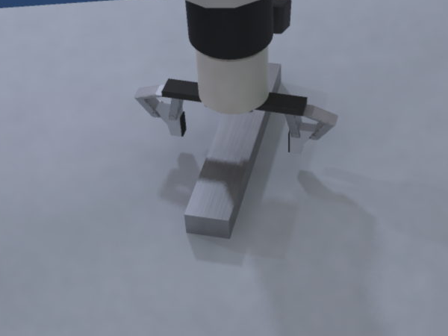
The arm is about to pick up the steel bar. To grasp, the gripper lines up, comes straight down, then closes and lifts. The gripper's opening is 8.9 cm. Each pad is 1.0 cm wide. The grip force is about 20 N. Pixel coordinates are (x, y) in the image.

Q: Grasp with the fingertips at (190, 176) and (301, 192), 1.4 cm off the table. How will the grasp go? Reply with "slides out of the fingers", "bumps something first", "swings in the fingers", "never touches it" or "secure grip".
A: swings in the fingers
